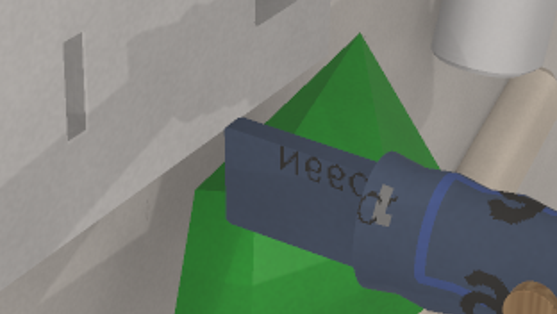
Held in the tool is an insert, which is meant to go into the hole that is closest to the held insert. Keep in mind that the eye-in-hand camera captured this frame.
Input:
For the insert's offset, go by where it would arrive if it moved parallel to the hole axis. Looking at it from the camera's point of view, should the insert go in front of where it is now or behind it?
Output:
behind
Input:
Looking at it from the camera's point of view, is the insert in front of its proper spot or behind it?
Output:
front
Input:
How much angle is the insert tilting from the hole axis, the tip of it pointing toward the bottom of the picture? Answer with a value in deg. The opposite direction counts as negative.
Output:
1
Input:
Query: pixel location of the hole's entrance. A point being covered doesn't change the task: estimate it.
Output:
(76, 88)
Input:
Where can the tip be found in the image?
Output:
(231, 169)
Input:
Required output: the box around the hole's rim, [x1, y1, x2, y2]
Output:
[64, 32, 87, 142]
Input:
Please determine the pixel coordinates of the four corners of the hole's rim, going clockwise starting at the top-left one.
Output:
(64, 43), (83, 32), (87, 130), (69, 142)
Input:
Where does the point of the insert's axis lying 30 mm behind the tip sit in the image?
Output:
(476, 253)
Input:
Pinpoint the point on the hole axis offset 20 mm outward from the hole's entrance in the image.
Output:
(222, 142)
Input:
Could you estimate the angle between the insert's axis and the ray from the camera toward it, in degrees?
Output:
61 deg
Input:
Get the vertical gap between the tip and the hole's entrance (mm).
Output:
23.5 mm
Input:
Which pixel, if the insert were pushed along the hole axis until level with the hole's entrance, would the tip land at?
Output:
(57, 103)
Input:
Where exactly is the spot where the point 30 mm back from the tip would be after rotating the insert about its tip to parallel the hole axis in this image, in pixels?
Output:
(472, 259)
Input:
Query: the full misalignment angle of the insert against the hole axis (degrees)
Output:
1 deg
